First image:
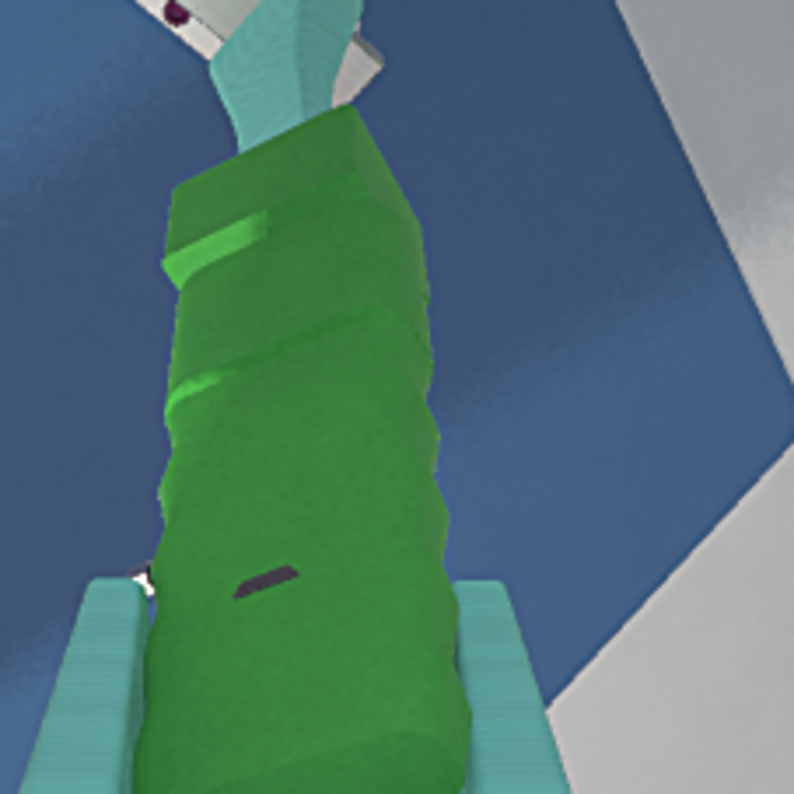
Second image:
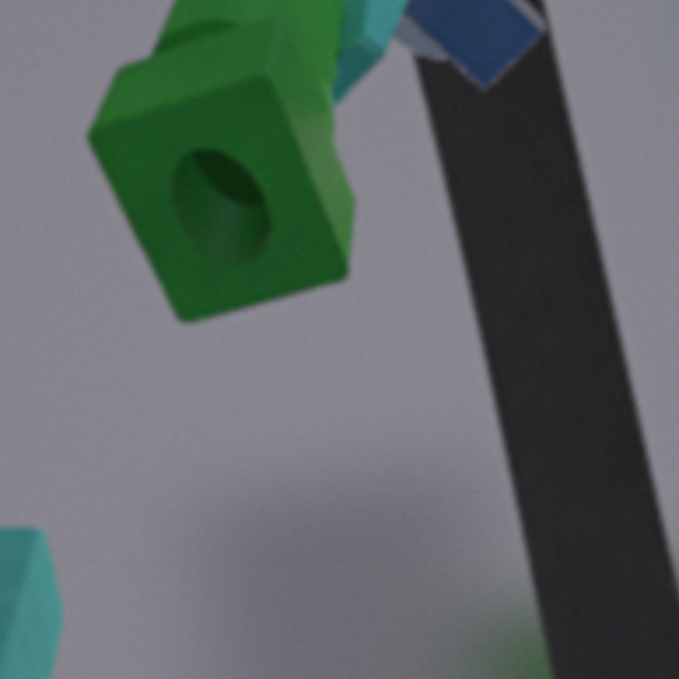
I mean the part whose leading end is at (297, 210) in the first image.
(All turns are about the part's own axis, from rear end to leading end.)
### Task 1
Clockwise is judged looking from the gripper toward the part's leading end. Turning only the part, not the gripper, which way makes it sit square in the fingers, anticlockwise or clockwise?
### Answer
clockwise

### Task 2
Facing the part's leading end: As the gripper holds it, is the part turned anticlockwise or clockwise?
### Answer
clockwise

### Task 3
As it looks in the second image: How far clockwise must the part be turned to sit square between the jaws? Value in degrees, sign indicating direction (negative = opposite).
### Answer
-29

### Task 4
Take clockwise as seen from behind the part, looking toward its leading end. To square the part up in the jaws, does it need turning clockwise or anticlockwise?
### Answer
clockwise

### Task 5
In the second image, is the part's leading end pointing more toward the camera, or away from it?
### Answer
toward
